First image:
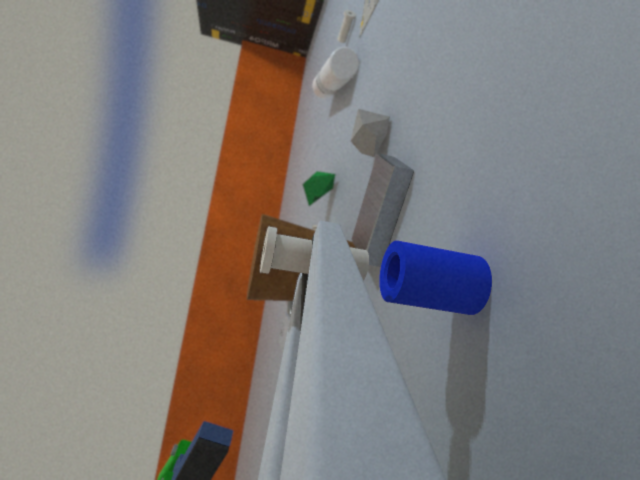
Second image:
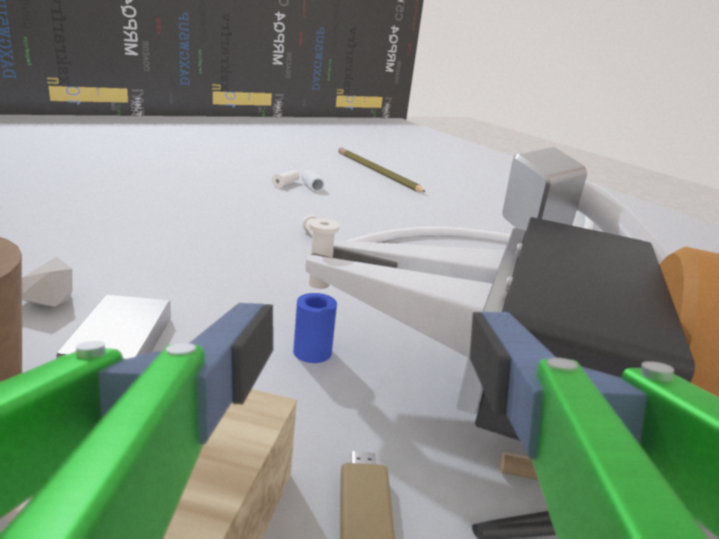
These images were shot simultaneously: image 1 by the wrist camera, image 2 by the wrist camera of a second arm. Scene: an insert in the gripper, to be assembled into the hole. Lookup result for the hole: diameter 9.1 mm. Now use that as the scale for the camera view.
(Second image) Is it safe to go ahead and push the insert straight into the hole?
Yes. It's lined up and straight, so guide it straight in.
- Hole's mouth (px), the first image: (391, 271)
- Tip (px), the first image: (363, 266)
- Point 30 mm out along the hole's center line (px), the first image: (281, 251)
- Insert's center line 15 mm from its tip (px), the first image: (307, 256)
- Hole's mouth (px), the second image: (317, 302)
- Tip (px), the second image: (319, 284)
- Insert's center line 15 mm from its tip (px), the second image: (322, 250)
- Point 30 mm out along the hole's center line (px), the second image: (323, 234)
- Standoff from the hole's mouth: 8.1 mm
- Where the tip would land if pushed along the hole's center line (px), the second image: (317, 302)
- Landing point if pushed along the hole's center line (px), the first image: (391, 271)
